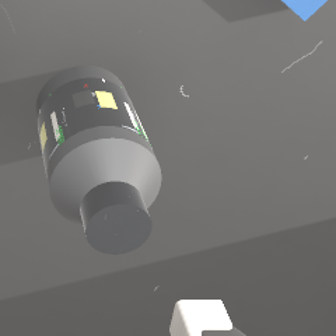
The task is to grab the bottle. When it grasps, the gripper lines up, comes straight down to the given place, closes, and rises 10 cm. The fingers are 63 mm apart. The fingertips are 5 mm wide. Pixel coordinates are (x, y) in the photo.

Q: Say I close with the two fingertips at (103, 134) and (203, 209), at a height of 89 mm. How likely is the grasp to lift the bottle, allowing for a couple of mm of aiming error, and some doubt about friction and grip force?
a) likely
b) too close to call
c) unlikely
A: c
